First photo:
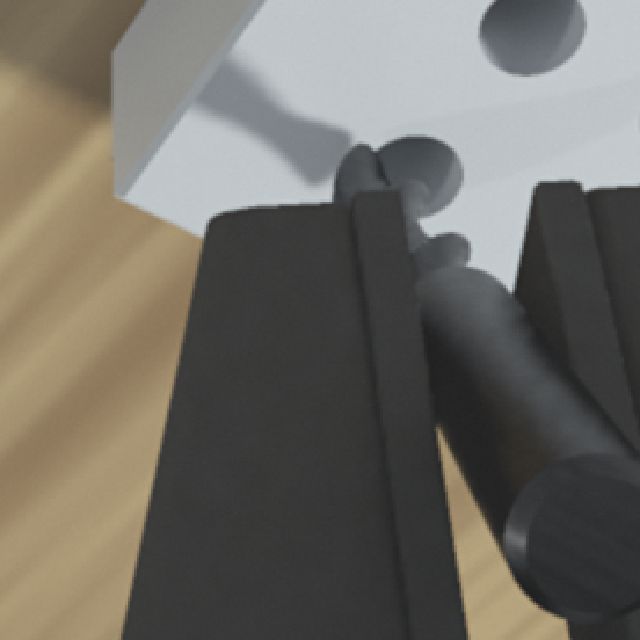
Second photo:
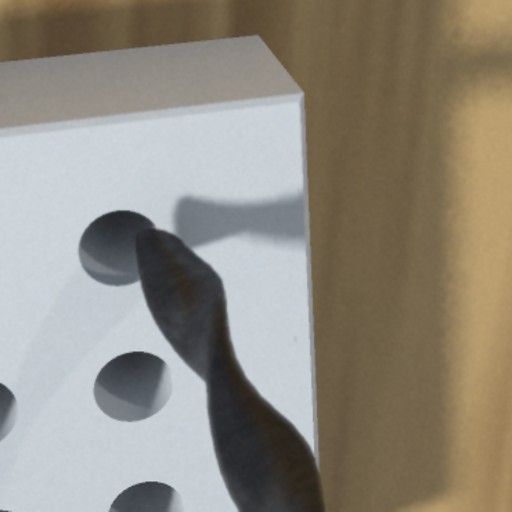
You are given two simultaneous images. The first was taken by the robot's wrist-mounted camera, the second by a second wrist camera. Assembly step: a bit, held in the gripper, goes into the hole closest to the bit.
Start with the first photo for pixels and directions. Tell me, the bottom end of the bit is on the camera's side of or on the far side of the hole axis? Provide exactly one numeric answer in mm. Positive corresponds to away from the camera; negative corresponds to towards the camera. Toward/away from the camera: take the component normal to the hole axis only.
-1.8
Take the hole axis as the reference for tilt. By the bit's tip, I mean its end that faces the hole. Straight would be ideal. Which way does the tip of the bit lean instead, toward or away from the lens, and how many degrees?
Away from the lens, 23.3°
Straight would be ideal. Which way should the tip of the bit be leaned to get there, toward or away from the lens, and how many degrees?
Toward the lens, 23.3°
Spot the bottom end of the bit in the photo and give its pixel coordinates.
(367, 186)
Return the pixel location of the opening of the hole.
(412, 178)
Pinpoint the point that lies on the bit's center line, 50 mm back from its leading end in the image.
(503, 398)
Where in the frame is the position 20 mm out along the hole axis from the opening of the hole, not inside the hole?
(455, 360)
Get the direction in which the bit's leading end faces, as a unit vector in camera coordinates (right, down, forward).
[-0.03, -0.17, 0.99]
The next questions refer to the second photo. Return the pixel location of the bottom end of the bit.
(161, 245)
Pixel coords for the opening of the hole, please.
(120, 248)
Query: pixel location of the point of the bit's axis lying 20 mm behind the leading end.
(259, 447)
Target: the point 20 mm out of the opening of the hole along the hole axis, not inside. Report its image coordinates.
(140, 389)
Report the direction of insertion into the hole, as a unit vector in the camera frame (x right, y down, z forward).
[-0.20, -0.24, 0.95]
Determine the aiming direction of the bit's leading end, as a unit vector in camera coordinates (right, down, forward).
[-0.41, -0.52, 0.75]
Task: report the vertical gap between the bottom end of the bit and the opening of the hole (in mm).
2.3 mm
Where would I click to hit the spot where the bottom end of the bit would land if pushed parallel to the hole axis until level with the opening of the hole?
(159, 232)
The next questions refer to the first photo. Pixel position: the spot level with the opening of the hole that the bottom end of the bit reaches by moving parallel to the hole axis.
(363, 168)
